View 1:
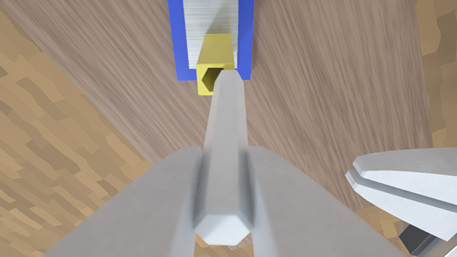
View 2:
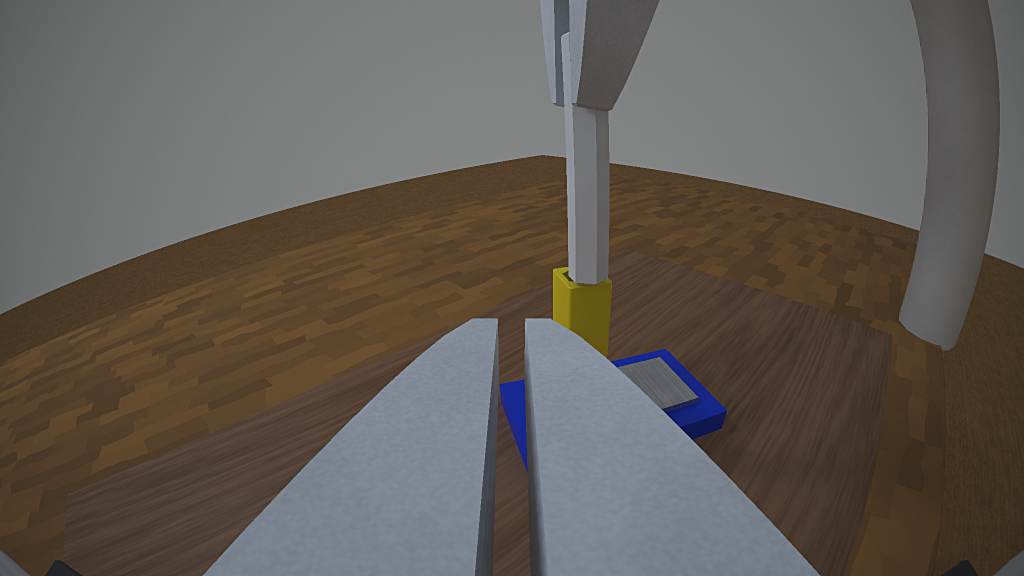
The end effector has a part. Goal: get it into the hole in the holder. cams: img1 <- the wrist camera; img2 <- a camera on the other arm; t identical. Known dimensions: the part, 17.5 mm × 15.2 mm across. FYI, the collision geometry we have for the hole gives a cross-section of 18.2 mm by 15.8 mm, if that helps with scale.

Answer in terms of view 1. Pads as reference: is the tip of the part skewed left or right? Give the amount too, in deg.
Right, 2 deg

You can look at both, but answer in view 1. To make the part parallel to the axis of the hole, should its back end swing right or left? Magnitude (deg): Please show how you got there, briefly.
Tip at (229, 81)
50 mm back along its center line: (227, 124)
If it were straight, that would be at (231, 124)
The difference has a component of 4.2 px left
At about 2.24 px/mm, that's 4.2 / 2.24 = 1.9 mm
Its back end leans asin(1.9 / 50) = 2° that way, so its tip points right
Answer: Right, 2 deg
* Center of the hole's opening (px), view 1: (215, 79)
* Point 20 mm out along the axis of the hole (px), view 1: (214, 93)
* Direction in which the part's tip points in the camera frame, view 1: [0.04, -0.54, 0.84]
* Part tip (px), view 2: (588, 279)
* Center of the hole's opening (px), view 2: (581, 274)
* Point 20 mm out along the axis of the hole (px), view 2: (582, 232)
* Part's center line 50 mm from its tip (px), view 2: (587, 164)
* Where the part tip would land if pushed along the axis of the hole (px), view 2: (588, 282)
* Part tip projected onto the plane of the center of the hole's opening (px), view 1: (229, 80)

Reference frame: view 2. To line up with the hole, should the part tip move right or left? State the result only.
Left

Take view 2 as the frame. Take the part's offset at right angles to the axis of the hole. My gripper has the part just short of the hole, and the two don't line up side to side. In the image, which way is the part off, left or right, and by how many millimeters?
Right, 2.9 mm
